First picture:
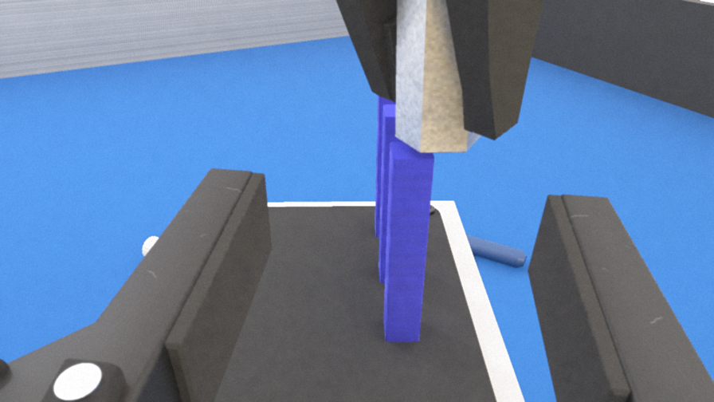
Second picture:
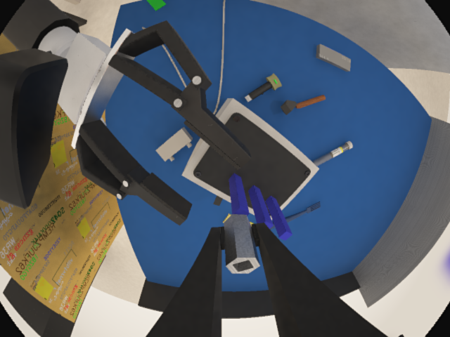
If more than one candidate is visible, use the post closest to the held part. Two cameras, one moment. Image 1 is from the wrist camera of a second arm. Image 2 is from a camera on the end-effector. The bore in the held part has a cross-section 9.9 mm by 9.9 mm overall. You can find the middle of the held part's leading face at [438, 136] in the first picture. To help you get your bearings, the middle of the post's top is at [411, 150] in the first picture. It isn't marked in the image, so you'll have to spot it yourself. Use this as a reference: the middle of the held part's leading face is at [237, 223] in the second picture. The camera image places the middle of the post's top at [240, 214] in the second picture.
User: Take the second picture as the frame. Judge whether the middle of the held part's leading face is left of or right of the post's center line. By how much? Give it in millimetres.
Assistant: 3.4 mm left
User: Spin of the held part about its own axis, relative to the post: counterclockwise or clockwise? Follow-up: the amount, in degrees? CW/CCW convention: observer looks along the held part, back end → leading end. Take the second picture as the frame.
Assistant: 32 degrees clockwise
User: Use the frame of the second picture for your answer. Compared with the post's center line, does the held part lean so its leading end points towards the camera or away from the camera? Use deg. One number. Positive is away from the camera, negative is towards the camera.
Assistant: 2
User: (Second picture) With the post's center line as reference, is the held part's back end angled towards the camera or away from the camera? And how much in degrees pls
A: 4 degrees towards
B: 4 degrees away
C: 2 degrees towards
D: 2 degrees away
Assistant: C
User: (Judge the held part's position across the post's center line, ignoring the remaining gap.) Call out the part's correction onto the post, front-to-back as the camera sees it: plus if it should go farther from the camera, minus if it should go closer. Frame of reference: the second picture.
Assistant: -5.4 mm
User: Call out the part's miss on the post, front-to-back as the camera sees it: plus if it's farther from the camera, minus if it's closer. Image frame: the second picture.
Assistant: +5.4 mm
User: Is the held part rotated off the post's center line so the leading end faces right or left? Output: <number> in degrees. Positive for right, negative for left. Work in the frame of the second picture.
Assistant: -1
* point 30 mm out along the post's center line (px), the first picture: [419, 17]
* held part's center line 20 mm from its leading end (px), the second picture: [240, 243]
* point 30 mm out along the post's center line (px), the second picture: [245, 246]
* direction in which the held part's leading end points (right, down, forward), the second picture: [-0.03, -0.39, 0.92]
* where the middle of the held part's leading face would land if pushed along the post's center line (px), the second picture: [237, 220]
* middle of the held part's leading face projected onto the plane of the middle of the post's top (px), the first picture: [437, 147]
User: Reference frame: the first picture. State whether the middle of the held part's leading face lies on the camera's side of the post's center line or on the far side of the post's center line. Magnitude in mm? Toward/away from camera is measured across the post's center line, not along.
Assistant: 2.2 mm to the far side
